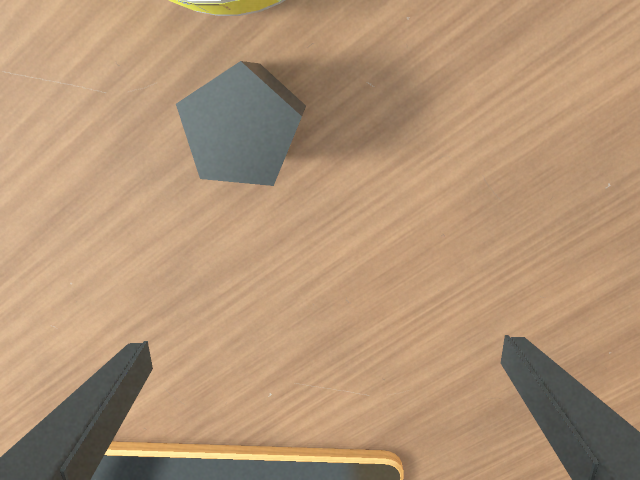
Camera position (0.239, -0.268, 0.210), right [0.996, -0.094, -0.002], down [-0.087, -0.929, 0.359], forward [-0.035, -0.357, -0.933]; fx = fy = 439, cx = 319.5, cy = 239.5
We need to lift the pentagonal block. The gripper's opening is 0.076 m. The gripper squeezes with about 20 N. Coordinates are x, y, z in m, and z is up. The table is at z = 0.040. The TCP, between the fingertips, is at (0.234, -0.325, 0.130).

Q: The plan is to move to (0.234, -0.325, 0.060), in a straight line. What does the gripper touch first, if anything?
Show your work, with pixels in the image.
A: Path of the gripper's tip: (325, 351) to (323, 236)
Height above the table: 0.090 m to 0.020 m
Nothing is in the way.
Answer: Nothing
